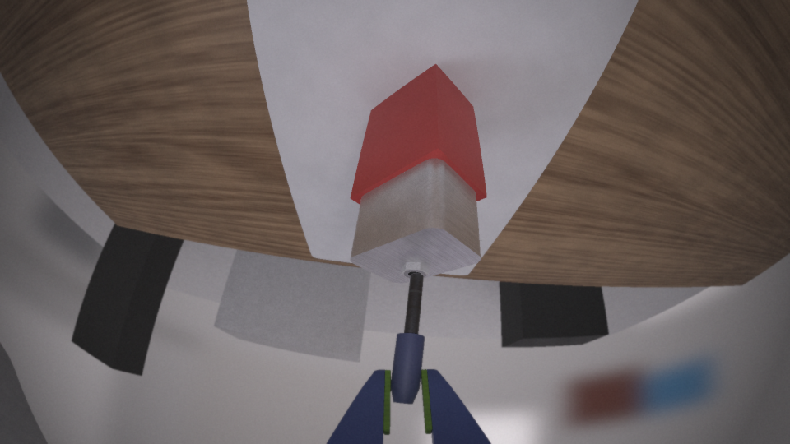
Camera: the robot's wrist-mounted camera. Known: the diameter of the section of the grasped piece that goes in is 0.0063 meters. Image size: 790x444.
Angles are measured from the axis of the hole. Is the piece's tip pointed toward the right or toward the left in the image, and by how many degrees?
Toward the right, 2°
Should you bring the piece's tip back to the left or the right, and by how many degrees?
The left, 2°
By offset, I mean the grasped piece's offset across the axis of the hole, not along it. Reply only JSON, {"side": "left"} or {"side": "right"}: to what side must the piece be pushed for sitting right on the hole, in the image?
{"side": "left"}
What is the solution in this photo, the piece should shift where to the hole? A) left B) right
A
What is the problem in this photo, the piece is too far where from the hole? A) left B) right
B
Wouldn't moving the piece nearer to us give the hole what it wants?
No
